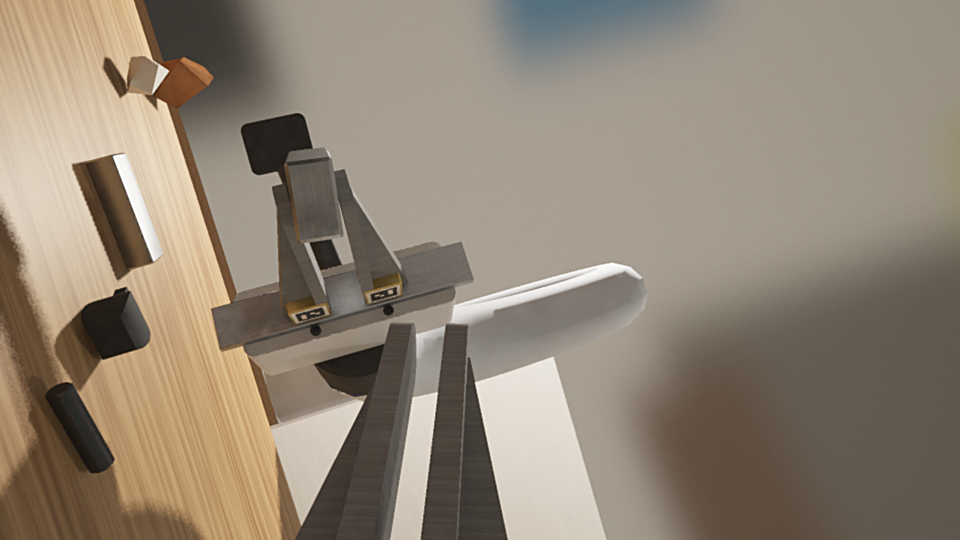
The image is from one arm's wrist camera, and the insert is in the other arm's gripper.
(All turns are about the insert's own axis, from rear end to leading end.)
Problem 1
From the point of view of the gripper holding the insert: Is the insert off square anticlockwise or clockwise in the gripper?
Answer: Anticlockwise
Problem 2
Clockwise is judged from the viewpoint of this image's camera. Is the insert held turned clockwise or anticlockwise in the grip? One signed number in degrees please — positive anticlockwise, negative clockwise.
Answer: -6
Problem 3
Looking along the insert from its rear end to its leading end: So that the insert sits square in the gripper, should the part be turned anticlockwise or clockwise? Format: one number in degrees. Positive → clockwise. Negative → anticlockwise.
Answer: +6
